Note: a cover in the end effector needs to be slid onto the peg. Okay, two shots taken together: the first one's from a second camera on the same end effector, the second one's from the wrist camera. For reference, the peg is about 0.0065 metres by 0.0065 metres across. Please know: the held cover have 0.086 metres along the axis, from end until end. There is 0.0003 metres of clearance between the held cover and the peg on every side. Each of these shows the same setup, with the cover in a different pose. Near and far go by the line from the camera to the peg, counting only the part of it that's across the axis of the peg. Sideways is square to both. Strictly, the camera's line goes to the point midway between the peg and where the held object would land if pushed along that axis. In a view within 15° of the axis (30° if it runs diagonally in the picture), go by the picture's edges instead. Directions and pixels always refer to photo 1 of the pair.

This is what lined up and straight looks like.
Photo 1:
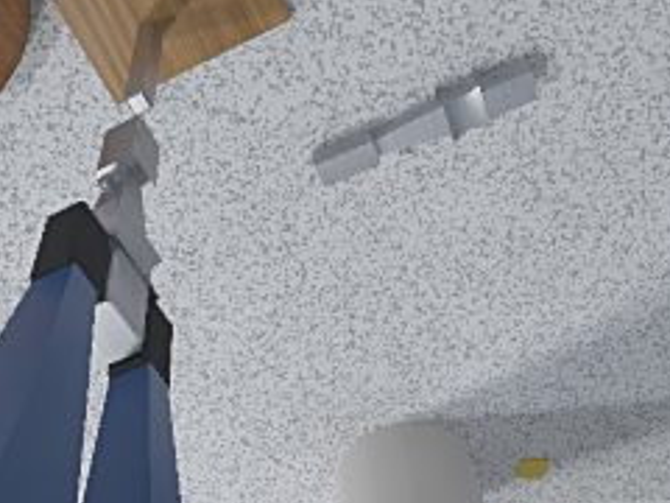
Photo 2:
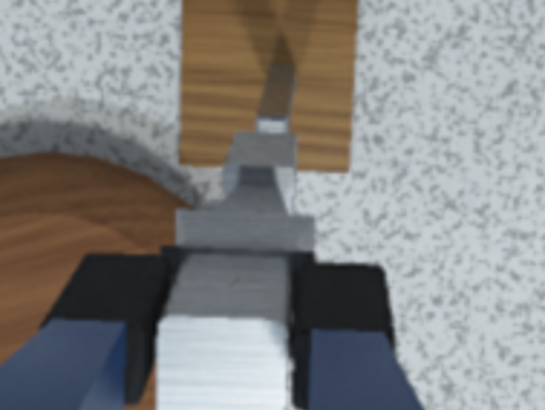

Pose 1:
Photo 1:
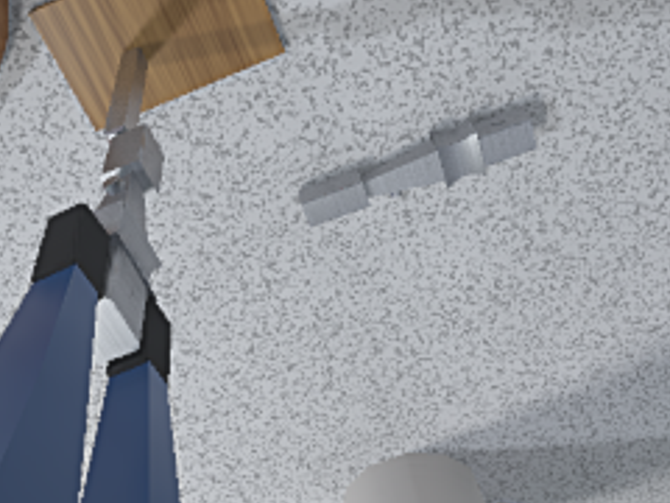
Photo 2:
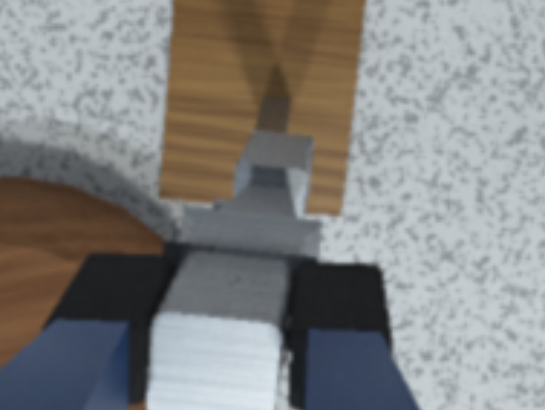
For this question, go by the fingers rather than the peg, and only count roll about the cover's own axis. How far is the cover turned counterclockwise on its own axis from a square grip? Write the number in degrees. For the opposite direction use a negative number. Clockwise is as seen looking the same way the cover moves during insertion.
-3.2
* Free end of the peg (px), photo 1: x=119, y=140

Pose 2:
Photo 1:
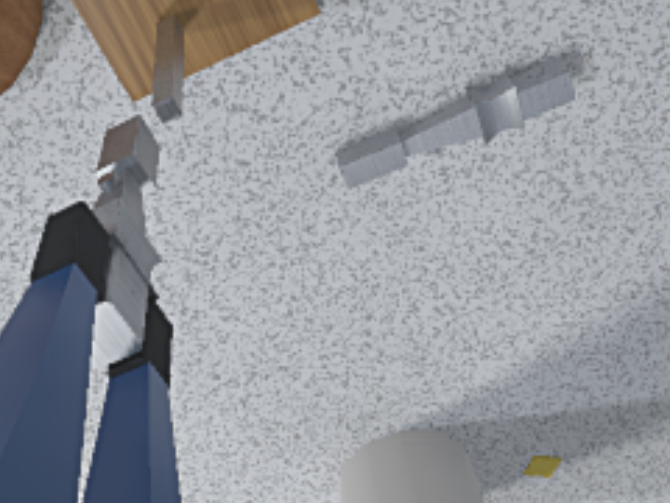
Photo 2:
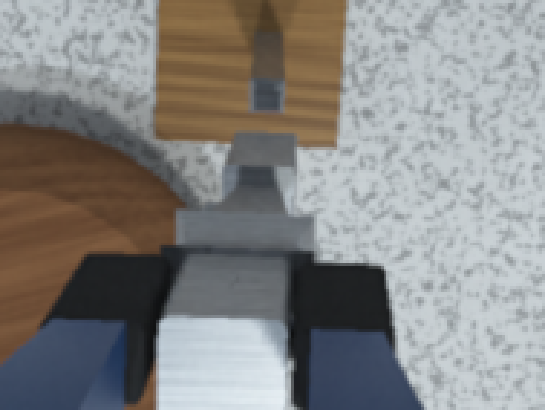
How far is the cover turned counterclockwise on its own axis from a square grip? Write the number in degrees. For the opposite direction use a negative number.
0.0
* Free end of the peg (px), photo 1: x=167, y=111

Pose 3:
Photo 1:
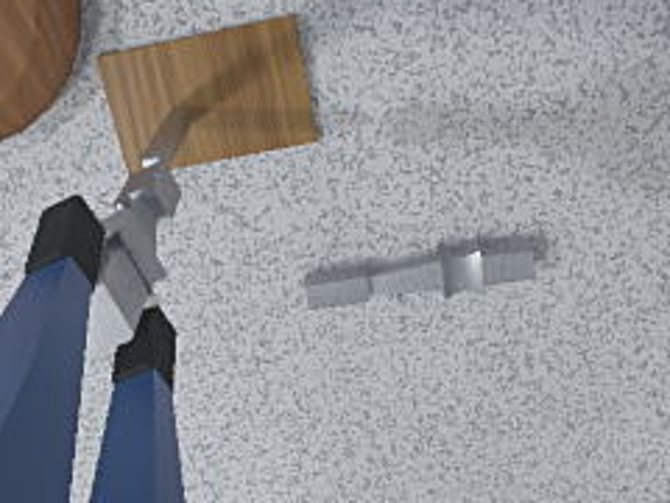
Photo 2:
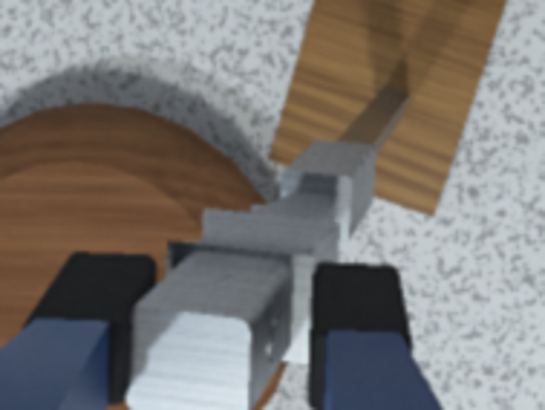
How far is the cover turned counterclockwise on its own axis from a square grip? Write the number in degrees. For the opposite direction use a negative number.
-0.2
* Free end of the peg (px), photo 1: x=151, y=167
